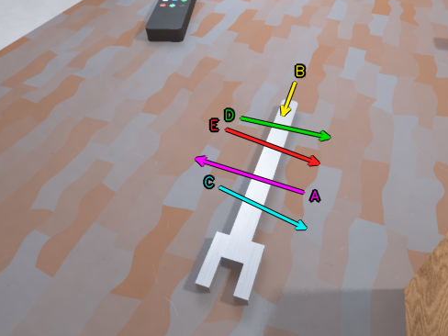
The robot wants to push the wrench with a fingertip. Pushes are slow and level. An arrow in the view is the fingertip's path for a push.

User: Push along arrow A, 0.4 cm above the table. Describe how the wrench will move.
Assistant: It slides, and turns counterclockwise by about 40° (seen from above).
